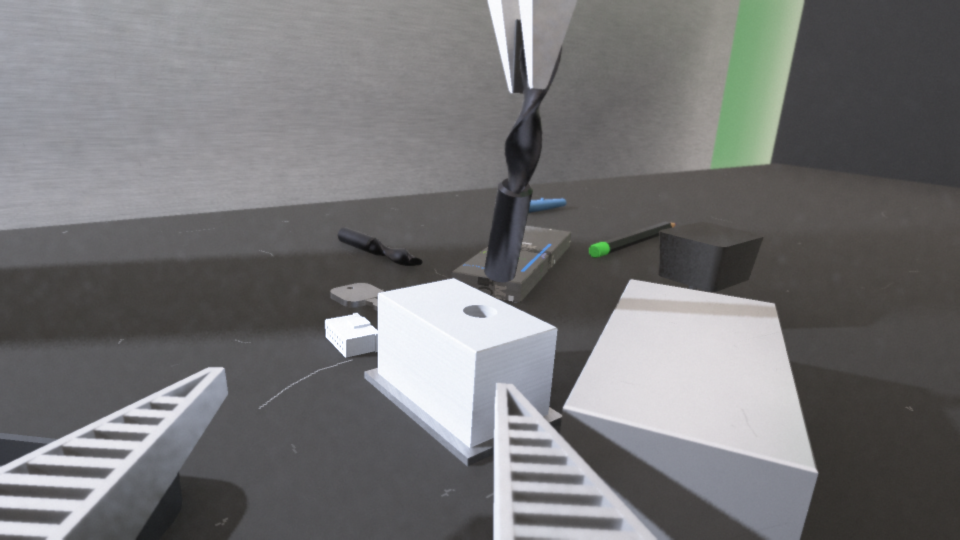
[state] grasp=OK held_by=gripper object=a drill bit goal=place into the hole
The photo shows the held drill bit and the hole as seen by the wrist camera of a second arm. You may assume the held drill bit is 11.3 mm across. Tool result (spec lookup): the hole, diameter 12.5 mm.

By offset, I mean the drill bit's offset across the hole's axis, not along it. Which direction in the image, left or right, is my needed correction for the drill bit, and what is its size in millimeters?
Left, 6.1 mm
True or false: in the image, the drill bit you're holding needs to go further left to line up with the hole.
True
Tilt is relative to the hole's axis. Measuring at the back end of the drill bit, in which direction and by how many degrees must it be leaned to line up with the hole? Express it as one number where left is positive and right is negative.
+5°
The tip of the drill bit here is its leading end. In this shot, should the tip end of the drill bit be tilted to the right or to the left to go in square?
It should be tilted to the right.
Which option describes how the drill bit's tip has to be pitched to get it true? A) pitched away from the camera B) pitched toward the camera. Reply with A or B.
B
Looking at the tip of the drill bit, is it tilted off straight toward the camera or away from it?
Away
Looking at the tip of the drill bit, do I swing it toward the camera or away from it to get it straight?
Toward
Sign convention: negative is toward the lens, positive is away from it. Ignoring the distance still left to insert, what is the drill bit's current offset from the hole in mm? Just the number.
1.8
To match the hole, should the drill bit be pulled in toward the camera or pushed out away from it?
Pulled in
